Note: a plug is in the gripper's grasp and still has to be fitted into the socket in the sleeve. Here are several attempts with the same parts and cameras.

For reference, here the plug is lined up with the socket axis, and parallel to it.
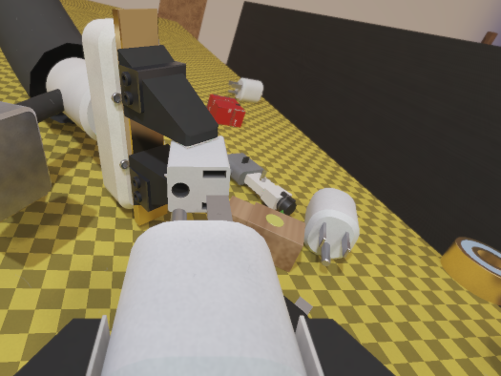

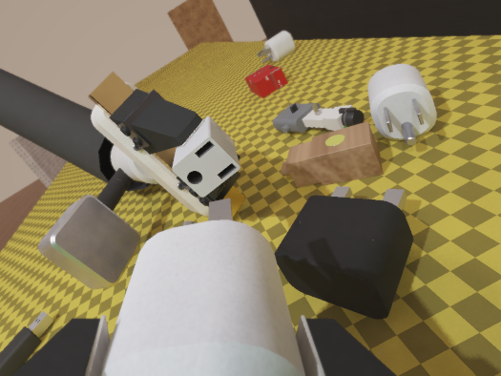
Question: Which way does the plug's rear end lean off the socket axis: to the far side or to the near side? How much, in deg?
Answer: Near side, 2 degrees
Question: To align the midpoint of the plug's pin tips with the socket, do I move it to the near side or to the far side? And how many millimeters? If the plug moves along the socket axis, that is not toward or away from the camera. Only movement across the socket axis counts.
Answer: Near side, 2.2 mm

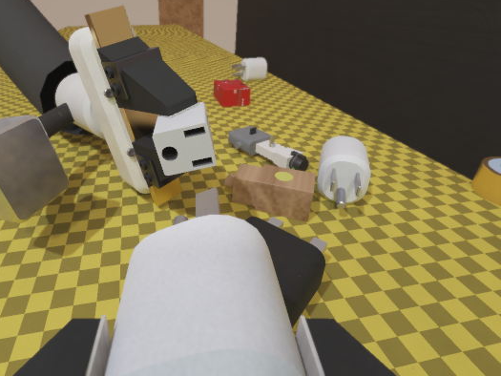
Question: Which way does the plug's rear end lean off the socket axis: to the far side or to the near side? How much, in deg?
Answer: 0 degrees
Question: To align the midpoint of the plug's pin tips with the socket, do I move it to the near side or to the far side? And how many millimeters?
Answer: Near side, 6.6 mm

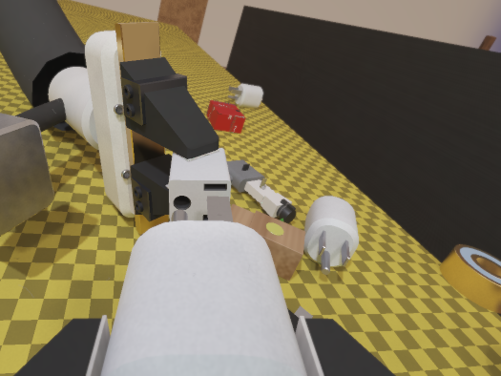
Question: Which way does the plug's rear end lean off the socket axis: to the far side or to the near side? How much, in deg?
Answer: 0 degrees
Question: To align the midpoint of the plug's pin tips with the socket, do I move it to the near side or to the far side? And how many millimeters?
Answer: Far side, 4.2 mm

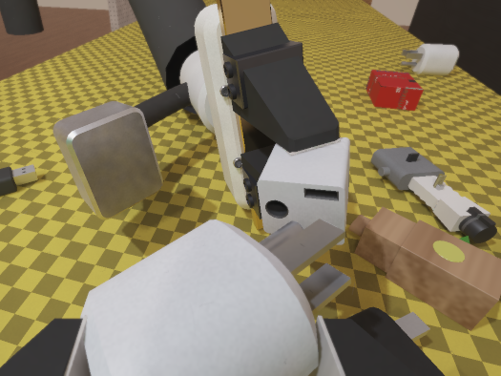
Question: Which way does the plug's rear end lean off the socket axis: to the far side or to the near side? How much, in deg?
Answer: Far side, 8 degrees
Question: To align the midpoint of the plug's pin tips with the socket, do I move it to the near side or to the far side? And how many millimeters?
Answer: Near side, 0.4 mm

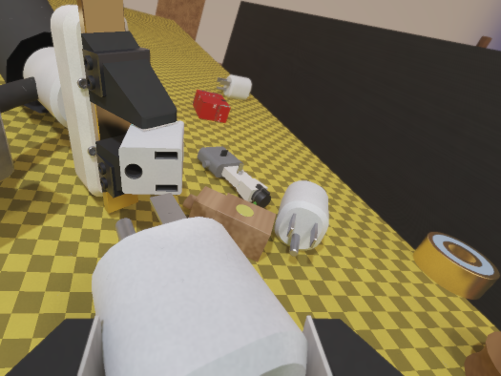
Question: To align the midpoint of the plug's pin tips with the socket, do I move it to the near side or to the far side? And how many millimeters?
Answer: Near side, 4.1 mm

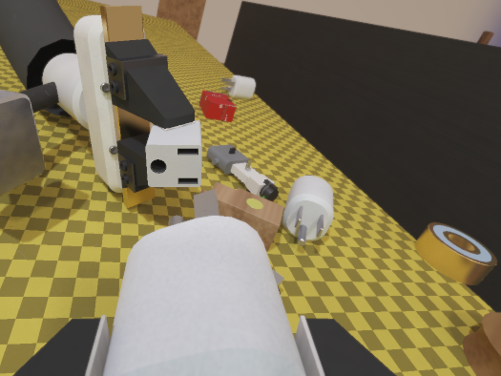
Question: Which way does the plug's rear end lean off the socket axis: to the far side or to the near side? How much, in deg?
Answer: Near side, 1 degree
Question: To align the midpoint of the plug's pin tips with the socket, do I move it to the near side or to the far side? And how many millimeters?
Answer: Near side, 0.6 mm

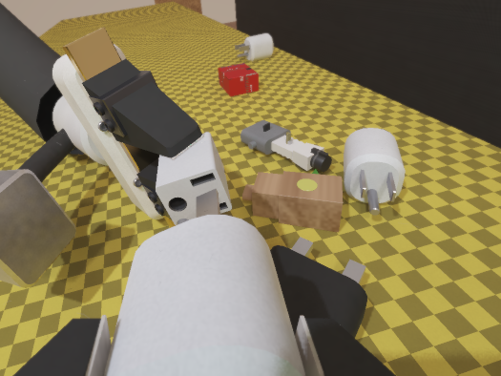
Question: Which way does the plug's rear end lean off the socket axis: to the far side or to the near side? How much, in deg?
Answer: Near side, 6 degrees
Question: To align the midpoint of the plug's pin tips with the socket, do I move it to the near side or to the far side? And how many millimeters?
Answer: Far side, 0.6 mm
